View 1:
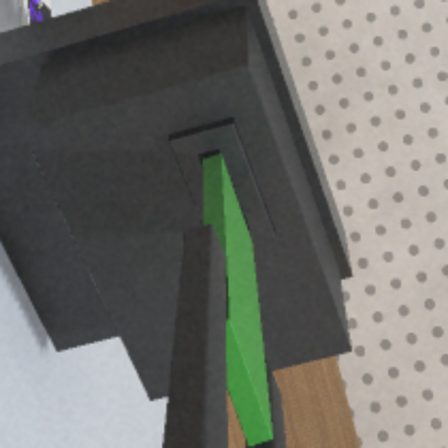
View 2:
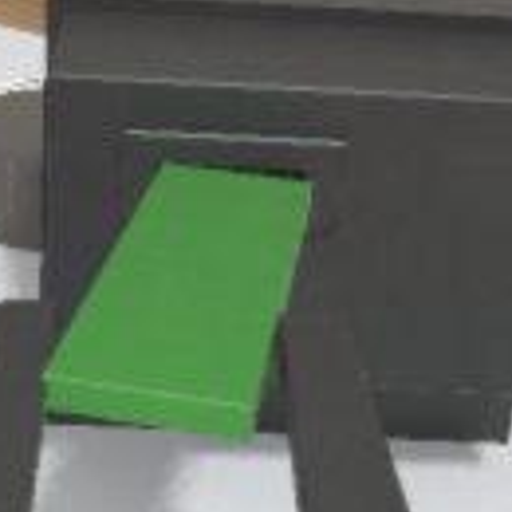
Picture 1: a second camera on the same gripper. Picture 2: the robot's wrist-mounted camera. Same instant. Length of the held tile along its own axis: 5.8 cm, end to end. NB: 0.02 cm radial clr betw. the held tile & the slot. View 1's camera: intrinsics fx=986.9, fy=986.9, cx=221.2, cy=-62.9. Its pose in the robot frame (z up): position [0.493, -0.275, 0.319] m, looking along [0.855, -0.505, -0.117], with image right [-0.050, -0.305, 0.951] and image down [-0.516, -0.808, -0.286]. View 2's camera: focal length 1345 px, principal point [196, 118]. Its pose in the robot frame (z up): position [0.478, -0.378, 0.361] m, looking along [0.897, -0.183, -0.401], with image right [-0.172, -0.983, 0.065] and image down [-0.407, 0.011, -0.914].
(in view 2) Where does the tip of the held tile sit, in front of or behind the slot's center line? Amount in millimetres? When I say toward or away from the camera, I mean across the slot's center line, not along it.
1 mm in front
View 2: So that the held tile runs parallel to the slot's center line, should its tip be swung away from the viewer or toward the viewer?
toward
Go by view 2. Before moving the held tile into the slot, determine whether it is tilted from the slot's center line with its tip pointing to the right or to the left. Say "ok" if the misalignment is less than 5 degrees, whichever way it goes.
right
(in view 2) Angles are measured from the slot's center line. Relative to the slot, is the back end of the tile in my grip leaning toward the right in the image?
No
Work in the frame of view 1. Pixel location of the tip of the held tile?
[227, 200]
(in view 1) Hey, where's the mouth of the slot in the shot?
[224, 192]
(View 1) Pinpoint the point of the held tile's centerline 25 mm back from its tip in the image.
[231, 265]
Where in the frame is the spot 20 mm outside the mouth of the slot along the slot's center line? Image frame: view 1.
[224, 262]
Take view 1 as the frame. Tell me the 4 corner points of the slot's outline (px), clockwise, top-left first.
[198, 155], [218, 149], [248, 229], [229, 234]
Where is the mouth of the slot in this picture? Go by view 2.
[231, 182]
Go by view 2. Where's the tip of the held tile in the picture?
[236, 185]
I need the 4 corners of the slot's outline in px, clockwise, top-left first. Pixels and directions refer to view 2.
[157, 164], [308, 172], [305, 199], [156, 191]
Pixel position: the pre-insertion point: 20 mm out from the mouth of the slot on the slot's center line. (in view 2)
[238, 256]
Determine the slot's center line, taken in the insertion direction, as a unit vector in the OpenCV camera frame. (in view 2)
[-0.02, -0.40, 0.91]
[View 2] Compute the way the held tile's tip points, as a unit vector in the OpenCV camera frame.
[0.17, -0.31, 0.94]
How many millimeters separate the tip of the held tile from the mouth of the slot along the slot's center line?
2 mm
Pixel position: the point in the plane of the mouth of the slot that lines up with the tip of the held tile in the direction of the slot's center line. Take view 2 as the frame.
[236, 178]
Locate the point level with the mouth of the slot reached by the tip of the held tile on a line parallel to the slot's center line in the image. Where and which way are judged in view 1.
[227, 194]
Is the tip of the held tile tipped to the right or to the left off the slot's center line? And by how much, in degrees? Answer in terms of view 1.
1 degree left
